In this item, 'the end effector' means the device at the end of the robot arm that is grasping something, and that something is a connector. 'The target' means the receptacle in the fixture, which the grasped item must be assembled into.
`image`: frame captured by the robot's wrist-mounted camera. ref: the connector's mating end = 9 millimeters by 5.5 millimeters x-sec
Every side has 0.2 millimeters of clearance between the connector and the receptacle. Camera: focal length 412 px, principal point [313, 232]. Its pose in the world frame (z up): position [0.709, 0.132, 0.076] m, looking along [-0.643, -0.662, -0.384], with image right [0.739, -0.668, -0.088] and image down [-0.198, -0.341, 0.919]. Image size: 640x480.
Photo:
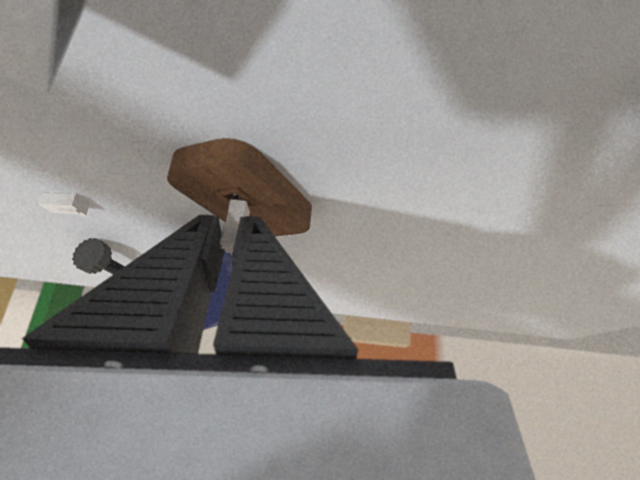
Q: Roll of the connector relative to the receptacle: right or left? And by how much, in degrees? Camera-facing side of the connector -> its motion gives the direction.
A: right, 26°

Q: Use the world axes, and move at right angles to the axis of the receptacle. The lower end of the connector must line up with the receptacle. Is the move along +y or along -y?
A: +y

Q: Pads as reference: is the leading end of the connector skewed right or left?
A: right

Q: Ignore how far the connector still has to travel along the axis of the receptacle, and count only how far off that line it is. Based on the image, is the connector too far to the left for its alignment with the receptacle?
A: No

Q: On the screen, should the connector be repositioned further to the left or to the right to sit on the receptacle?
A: It should be repositioned further to the left.

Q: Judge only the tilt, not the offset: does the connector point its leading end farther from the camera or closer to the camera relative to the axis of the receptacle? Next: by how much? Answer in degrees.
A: closer, 3°

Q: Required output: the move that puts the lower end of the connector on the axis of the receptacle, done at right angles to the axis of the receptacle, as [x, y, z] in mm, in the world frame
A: [0.1, 2.1, 0.0]

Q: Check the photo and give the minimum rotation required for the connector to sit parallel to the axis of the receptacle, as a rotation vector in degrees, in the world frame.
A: [-1, 3, 0]

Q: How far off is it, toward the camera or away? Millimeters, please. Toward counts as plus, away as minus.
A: -1.3 mm

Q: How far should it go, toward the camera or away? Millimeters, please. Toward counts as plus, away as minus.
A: +1.3 mm
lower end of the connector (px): [240, 205]
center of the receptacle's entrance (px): [236, 200]
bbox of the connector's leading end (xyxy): [230, 198, 249, 210]
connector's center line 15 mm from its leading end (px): [232, 244]
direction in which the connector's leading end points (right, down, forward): [0.12, -0.93, 0.35]
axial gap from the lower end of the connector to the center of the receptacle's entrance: 1.0 mm
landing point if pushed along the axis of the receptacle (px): [241, 202]
